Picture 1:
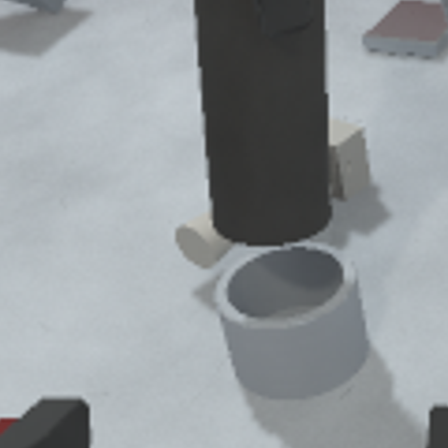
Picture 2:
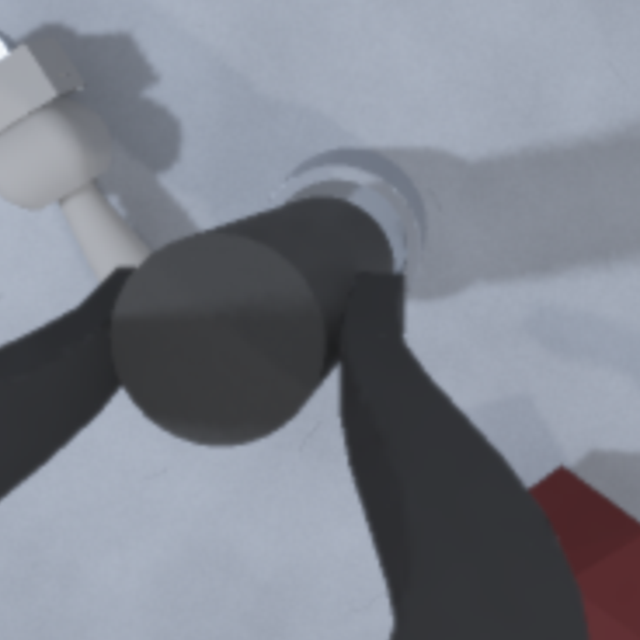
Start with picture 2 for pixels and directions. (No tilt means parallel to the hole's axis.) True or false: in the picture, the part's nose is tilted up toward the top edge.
False
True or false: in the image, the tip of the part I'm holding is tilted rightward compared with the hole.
True
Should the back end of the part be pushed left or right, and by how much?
Right, 2°
